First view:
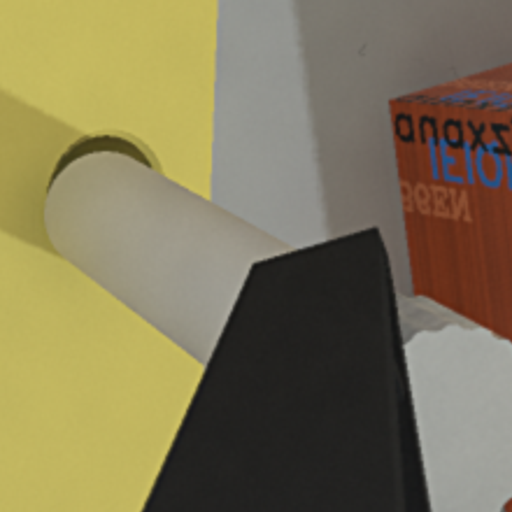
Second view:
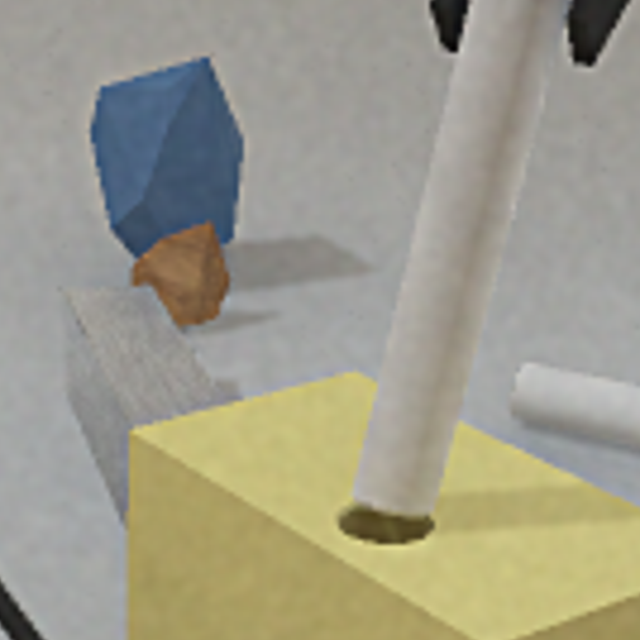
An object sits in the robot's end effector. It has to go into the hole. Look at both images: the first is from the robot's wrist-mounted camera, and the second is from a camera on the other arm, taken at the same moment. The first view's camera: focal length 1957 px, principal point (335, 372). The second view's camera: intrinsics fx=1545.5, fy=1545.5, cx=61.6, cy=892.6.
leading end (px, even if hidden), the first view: (101, 210)
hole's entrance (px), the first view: (108, 200)
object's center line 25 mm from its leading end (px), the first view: (166, 253)
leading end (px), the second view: (391, 507)
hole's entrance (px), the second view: (384, 522)
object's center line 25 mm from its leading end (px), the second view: (427, 365)
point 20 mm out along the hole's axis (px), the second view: (398, 415)
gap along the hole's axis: 2 mm
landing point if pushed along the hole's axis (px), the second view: (389, 517)
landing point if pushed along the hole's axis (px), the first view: (92, 208)

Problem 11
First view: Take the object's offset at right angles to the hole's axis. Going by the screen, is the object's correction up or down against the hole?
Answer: The correction is up on the screen.

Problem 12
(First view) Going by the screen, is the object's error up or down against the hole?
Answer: The error is down on the screen.

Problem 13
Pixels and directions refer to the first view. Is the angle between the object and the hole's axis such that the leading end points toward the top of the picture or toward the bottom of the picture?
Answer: up

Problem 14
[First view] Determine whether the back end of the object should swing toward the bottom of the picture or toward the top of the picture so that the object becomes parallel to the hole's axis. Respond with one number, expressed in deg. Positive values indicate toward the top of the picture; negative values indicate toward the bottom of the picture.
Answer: 7.6

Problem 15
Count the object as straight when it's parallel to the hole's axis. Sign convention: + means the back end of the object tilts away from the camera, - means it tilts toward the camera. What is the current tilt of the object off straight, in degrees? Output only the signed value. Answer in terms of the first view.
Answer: -13.2

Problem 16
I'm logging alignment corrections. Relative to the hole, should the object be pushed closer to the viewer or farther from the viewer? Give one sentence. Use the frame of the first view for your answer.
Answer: It should be pushed farther from the viewer.

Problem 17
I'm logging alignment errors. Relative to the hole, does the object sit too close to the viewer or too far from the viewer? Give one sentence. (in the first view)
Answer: It sits too close to the viewer.

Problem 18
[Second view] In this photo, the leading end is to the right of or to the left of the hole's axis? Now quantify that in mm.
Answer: right, 1 mm
